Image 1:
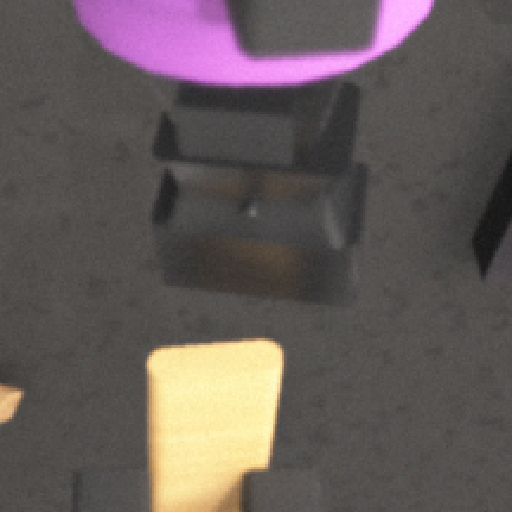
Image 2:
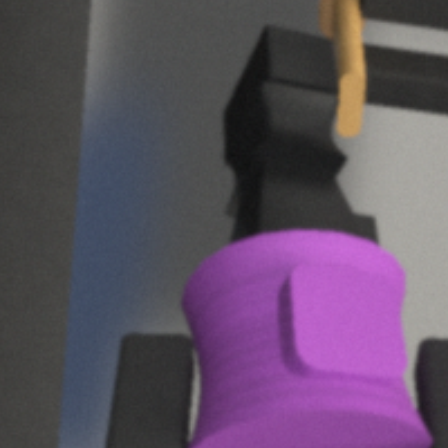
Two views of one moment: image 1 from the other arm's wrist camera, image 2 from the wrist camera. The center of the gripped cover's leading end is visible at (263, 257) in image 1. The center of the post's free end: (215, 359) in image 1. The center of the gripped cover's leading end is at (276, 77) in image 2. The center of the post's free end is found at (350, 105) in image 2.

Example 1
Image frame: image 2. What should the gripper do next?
Tilt the gripped cover's rear end 3° left and 7° closer to the camera, pivoting on its leading end. Twist it 19° counterclockwise, as seen from its rear end. Shift the gripped cover 12.8 mm right and 8.4 mm farther from the camera. Then slide it straight on.
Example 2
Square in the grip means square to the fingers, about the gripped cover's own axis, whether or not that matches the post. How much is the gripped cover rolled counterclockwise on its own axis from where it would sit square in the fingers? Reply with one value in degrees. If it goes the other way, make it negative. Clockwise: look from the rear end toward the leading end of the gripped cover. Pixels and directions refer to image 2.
-19
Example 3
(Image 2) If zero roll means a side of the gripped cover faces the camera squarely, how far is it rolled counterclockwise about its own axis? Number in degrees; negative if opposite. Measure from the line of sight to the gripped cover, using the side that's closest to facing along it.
-23
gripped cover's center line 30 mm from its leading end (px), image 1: (255, 71)
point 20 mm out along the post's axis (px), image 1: (224, 236)
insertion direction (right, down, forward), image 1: [-0.01, 0.71, 0.71]
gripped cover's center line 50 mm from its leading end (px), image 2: (296, 342)
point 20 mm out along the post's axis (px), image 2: (356, 188)
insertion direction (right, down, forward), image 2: [0.01, -0.67, 0.74]
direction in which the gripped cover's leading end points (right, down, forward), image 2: [-0.06, -0.75, 0.66]
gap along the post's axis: 1.7 mm
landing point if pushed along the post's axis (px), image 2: (276, 71)
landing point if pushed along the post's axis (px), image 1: (262, 266)
